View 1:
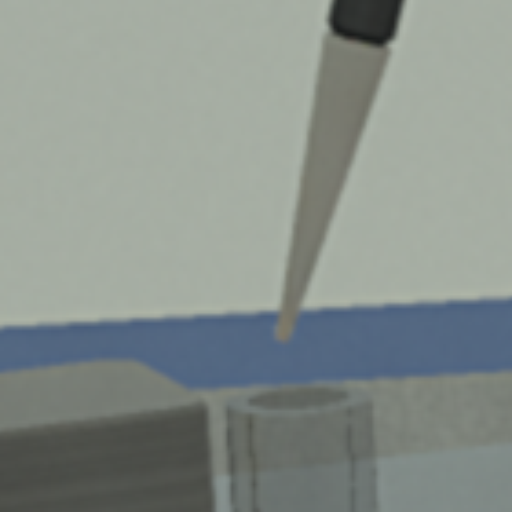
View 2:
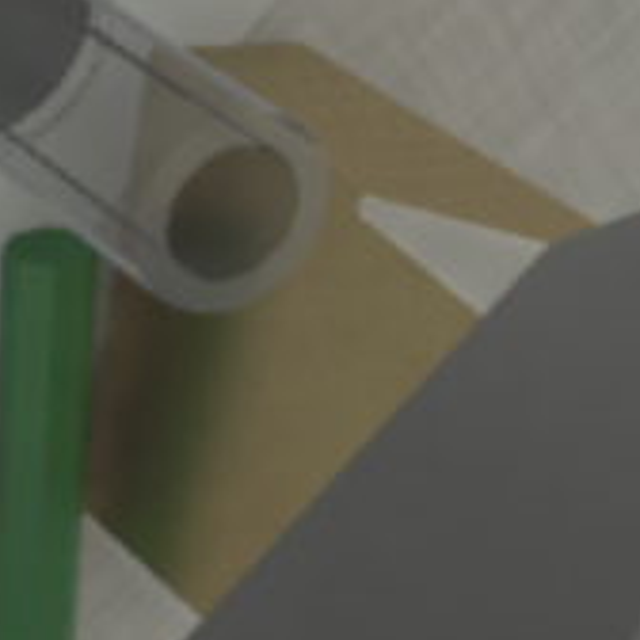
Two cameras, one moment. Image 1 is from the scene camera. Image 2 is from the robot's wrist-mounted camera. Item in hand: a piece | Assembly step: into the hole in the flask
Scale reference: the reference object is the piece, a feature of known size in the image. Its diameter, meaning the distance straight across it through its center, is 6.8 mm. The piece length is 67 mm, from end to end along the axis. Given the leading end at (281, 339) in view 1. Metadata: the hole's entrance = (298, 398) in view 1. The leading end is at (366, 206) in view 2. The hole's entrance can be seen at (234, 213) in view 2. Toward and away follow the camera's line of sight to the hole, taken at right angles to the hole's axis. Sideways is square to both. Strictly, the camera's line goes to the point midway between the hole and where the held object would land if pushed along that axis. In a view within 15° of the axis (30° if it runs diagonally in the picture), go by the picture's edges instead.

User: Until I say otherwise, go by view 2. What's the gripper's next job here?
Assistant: Swing the piece's rear end 2 degrees toward the bottom of the picture and 17 degrees away from the viewer, pivoting on its leading end. Move the piece 5.3 mm toward the bottom of the picture and 2.6 mm toward the viewer. Then guide it straight in.
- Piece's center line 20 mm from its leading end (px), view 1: (332, 141)
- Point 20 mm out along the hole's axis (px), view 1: (286, 199)
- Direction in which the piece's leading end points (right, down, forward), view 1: [-0.25, 0.95, 0.16]
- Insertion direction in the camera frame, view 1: [0.05, 0.98, 0.22]
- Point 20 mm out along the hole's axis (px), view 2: (409, 338)
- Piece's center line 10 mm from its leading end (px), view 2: (429, 238)
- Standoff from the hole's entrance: 7.2 mm
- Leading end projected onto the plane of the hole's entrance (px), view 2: (306, 166)
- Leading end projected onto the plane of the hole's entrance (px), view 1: (286, 411)
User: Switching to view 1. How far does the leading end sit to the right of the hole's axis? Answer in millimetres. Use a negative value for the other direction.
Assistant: -1.3
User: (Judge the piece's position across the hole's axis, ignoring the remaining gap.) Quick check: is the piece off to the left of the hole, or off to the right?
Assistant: It's off to the left.
